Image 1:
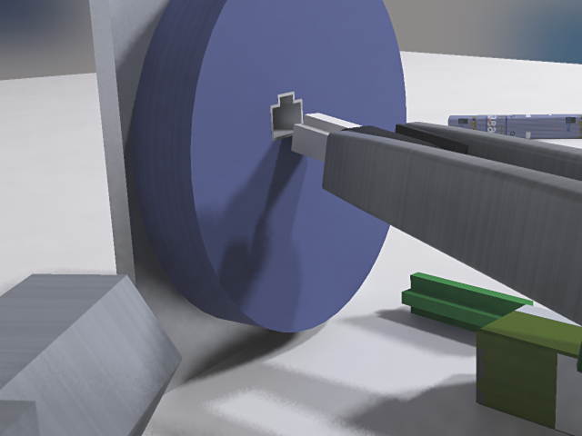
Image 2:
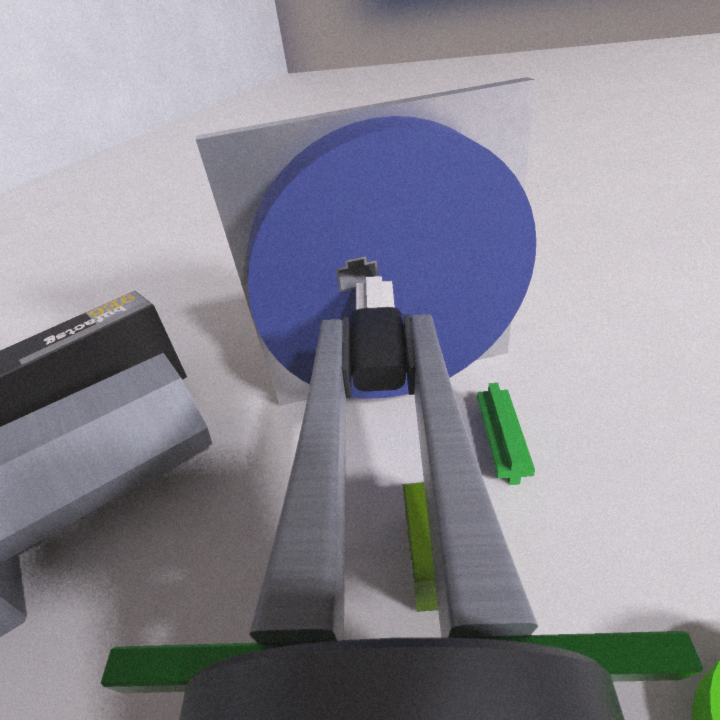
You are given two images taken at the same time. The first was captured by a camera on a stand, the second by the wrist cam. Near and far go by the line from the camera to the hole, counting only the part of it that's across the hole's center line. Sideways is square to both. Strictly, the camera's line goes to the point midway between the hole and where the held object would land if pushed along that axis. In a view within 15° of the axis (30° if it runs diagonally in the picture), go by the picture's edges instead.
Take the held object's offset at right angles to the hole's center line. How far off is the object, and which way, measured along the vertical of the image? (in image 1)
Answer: 3.5 mm toward the bottom

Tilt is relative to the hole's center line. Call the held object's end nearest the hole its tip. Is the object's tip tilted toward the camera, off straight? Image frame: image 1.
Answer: No.

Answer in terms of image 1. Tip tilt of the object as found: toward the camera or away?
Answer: As found, the tip is tilted 11° away from the camera.

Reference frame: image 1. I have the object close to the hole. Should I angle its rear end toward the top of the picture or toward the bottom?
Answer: Top

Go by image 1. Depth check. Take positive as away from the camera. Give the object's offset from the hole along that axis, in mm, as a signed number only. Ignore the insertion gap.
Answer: +5.2

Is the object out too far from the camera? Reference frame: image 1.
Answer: Yes

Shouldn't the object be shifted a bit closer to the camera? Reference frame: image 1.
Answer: Yes
